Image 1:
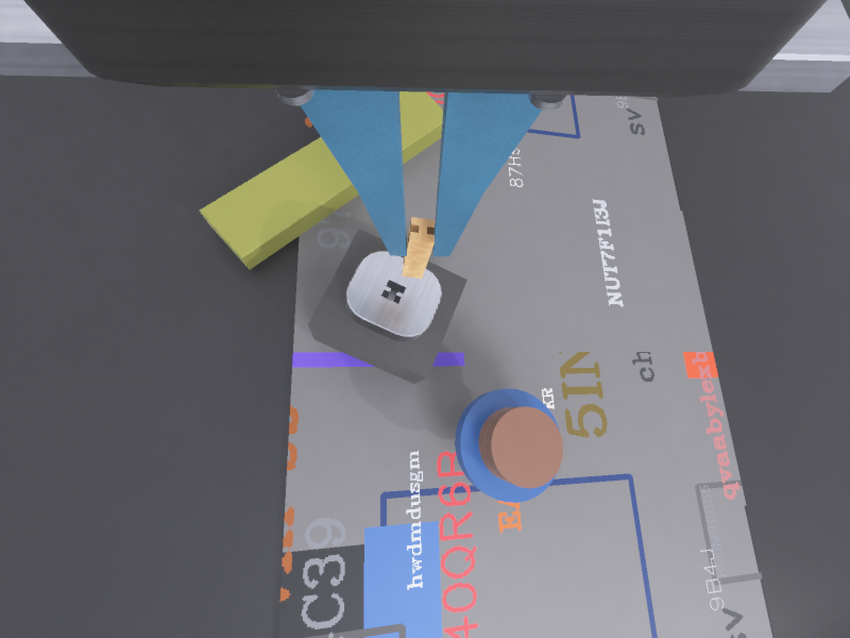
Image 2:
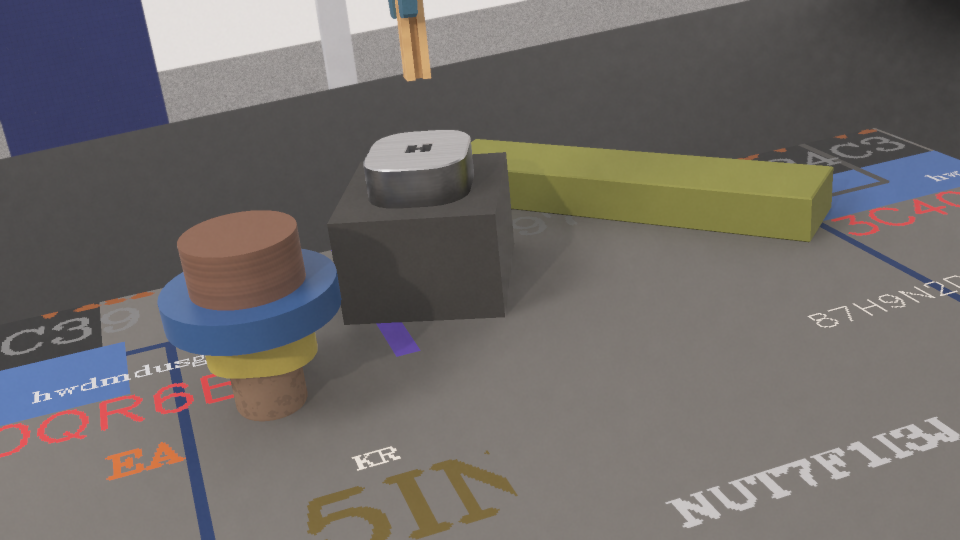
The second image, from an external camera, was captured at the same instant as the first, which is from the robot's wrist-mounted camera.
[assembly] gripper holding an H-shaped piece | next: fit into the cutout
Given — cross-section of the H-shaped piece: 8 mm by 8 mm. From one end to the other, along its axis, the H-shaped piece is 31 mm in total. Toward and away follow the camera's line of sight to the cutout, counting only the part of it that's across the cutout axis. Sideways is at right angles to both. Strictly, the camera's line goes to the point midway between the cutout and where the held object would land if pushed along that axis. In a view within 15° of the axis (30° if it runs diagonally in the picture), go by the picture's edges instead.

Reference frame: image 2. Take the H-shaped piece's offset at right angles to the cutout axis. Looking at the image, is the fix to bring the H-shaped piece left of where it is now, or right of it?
The fix is to bring it left.
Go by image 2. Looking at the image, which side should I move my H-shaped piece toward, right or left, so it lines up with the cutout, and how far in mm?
Left, 2.6 mm
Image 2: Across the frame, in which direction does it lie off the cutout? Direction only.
right
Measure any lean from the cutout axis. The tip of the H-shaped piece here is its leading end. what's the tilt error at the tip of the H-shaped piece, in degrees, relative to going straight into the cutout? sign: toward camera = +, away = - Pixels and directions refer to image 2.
+4°
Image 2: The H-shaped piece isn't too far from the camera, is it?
No, it isn't.
